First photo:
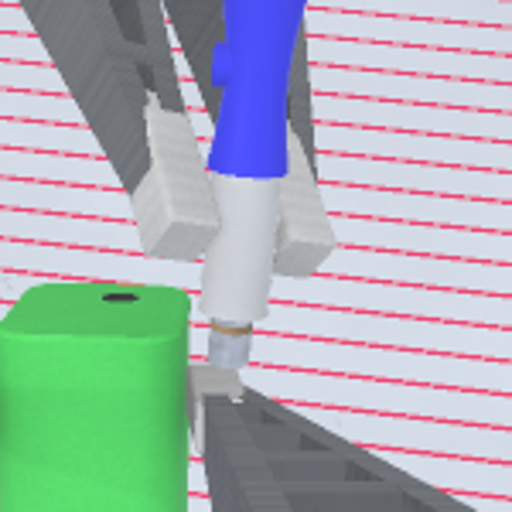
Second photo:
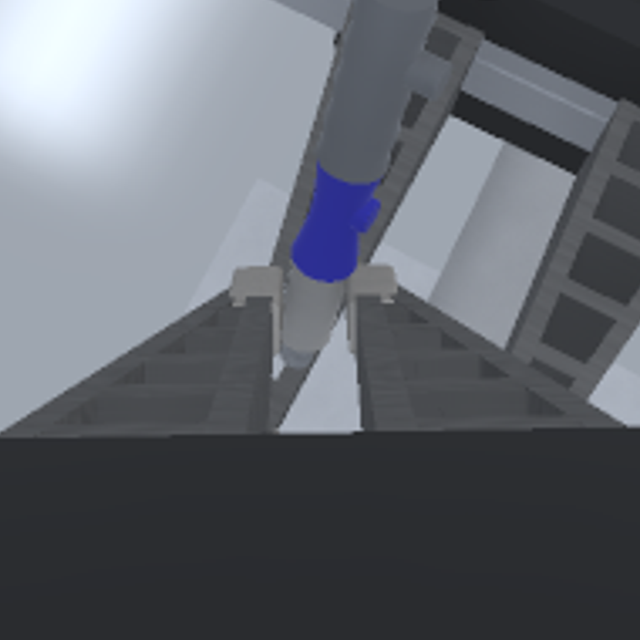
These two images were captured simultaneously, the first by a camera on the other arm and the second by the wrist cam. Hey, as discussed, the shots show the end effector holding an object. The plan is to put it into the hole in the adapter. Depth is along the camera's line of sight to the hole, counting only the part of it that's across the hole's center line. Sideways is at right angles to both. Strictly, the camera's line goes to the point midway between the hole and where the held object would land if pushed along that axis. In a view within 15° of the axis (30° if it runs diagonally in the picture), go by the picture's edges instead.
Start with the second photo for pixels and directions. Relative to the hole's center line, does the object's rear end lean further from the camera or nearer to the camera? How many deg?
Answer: 4.1° further
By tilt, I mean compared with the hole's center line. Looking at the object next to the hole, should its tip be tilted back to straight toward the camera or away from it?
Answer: Its tip should be tilted back away from the camera.
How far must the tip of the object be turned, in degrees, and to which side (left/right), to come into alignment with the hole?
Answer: 3.7 degrees, left
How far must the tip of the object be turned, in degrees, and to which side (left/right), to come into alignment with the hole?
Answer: 3.7 degrees, left
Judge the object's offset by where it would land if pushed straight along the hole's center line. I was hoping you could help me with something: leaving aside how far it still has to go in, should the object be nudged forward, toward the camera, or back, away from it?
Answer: forward
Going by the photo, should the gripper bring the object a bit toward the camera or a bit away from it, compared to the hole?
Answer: A bit toward the camera, 31.9 mm.
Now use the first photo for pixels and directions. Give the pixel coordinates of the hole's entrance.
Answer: [120, 297]
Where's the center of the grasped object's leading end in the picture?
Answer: [227, 361]
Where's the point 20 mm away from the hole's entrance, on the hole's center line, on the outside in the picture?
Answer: [119, 153]
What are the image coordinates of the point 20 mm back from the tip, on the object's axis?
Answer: [244, 192]
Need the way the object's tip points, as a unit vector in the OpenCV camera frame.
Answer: [-0.06, 0.94, 0.35]
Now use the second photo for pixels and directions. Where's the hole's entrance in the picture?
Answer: [279, 574]
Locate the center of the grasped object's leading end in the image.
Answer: [296, 355]
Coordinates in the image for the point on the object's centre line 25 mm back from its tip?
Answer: [327, 244]
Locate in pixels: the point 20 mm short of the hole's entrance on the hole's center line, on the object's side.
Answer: [311, 511]
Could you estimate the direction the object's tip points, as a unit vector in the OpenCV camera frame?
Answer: [-0.19, 0.66, 0.73]
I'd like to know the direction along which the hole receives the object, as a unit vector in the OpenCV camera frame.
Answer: [-0.23, 0.58, 0.78]
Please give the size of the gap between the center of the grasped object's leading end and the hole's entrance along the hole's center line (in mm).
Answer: 0.4
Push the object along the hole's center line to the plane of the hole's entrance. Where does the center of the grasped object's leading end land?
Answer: [295, 356]
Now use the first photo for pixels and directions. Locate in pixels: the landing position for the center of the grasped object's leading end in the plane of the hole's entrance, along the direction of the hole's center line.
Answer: [227, 364]
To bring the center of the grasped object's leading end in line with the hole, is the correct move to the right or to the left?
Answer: left
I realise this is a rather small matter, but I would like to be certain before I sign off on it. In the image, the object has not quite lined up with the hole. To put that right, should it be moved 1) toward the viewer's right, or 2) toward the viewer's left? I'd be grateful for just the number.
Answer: 2
